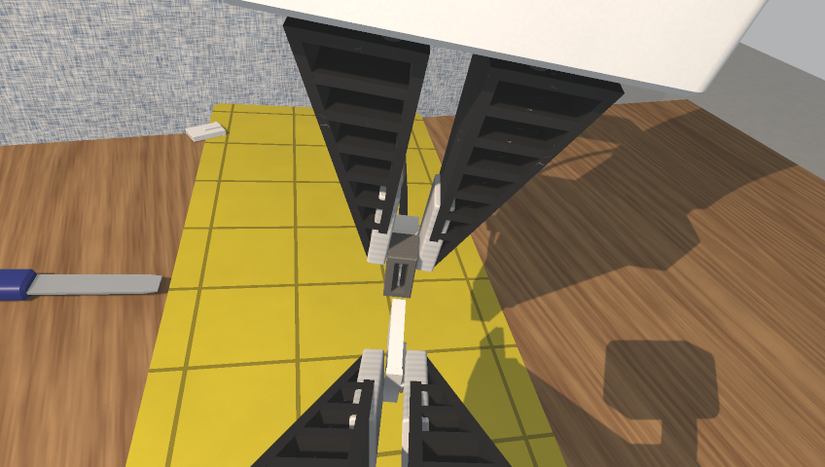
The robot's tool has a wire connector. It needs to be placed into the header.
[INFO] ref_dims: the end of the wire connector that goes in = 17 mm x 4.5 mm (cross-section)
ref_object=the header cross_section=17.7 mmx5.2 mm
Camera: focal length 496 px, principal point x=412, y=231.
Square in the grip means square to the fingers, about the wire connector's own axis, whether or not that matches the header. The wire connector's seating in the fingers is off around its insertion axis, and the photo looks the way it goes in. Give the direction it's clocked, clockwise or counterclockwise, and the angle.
clockwise, 5°

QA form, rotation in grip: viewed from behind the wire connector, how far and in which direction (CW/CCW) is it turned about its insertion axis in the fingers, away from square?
5° CW
